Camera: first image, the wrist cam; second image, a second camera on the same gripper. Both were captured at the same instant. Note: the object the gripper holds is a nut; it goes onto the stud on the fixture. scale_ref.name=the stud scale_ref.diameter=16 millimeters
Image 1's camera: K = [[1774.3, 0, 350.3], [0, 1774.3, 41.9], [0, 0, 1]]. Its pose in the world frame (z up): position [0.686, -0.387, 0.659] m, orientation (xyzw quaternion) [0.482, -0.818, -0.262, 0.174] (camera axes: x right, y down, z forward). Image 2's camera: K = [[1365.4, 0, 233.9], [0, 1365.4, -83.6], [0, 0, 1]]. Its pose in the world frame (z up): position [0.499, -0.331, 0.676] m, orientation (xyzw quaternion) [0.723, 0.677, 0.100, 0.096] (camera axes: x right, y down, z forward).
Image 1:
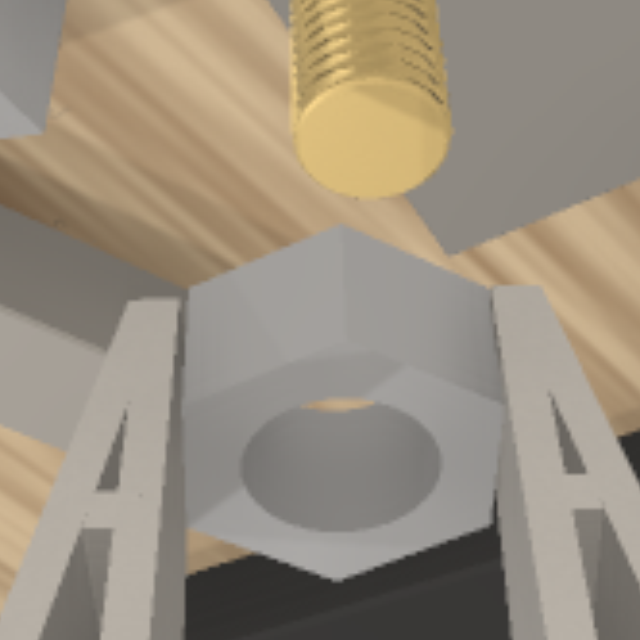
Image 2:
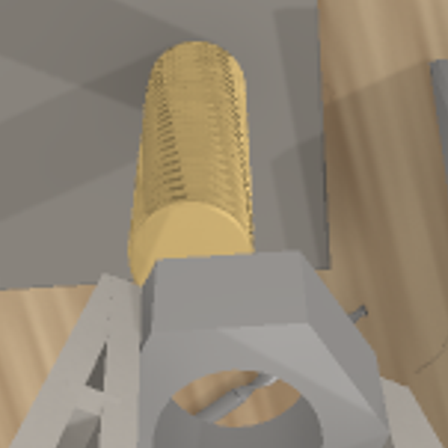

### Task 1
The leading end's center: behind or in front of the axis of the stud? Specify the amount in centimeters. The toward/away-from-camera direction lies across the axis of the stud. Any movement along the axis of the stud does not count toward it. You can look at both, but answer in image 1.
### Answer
Behind, 0.3 cm
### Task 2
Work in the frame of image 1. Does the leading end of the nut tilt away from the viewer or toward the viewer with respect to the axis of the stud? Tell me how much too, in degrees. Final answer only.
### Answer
0°
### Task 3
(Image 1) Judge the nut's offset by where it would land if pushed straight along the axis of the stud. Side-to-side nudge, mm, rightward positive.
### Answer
4 mm
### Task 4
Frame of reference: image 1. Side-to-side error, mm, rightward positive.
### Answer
-4 mm
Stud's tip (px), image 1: (372,142)
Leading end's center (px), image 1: (337,346)
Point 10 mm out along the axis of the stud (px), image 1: (376,211)
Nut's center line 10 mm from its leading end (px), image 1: (340,433)
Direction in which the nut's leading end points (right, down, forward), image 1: [-0.03, -0.59, 0.81]
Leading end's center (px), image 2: (236,360)
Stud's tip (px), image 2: (190,259)
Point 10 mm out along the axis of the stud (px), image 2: (189,304)
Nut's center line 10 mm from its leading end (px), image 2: (237,420)
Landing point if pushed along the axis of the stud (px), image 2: (233,248)
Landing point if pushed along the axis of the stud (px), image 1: (330,171)
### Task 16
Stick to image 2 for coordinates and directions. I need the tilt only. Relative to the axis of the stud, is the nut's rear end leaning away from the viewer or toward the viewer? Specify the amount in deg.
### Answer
0°
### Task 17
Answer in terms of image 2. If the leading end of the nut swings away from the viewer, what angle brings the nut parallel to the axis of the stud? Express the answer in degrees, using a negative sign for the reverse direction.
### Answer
0
